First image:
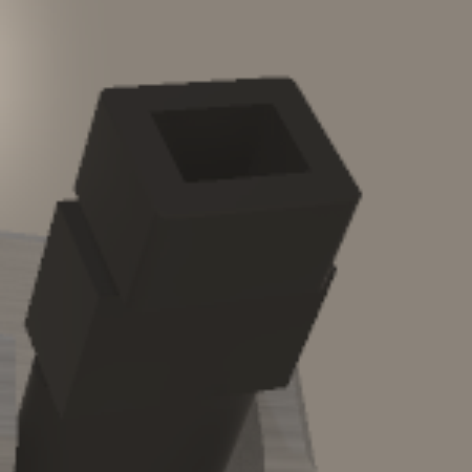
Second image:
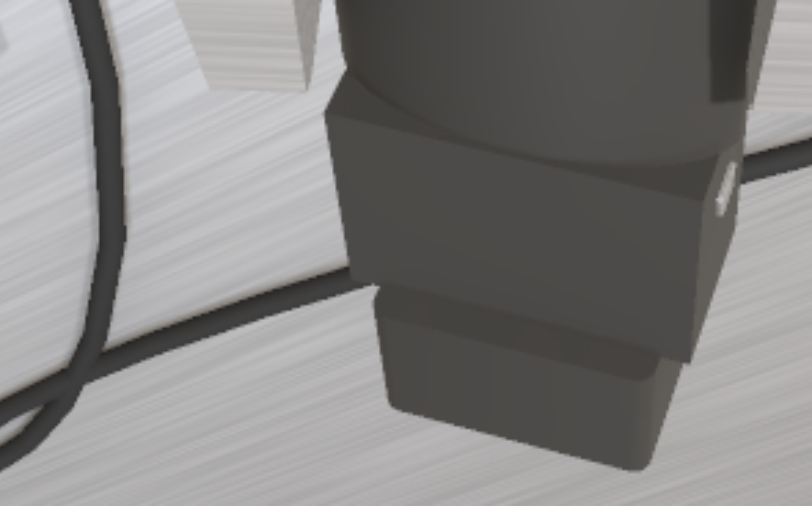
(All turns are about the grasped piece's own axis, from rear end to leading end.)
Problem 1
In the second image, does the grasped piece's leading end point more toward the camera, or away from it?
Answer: away
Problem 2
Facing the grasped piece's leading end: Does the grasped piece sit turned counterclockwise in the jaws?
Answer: yes
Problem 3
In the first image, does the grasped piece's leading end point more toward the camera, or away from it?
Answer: toward
